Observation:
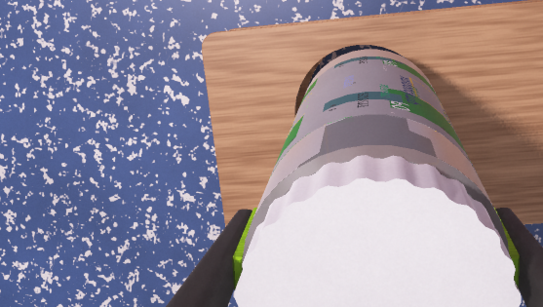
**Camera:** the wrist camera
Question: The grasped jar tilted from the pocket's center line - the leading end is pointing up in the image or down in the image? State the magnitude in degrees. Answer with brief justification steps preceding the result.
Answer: Leading end at x=370, y=115
50 mm back along its center line: x=371, y=157
If it were straight, that would be at x=359, y=146
The difference has a component of 10.5 px down in the image
At about 2.97 px/mm, that's 10.5 / 2.97 = 3.5 mm
Its back end leans asin(3.5 / 50) = 4° that way, so its leading end points up in the image
=> 4 deg up

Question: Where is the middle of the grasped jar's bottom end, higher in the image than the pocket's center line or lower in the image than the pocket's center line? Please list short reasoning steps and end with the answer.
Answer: Leading end at x=370, y=115, pocket at x=364, y=114
Gap along the axis ≈ 20.1 mm
Pushed straight in, it lands at x=373, y=106
Its miss has a component of 8.3 px up in the image
Scale that way ≈ 2.2 px/mm
Offset = 8.3 / 2.2 = 3.8 mm
=> Higher

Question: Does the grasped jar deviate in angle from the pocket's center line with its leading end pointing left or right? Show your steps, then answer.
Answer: Leading end at x=370, y=115
50 mm back along its center line: x=371, y=157
If it were straight, that would be at x=359, y=146
The difference has a component of 12.3 px right
At about 3.04 px/mm, that's 12.3 / 3.04 = 4.0 mm
Its back end leans asin(4.0 / 50) = 5° that way, so its leading end points left
=> Left
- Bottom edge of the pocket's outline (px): x=364, y=182
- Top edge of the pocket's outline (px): x=364, y=44
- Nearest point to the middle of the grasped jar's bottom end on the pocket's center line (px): x=360, y=124
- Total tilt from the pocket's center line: 6 deg
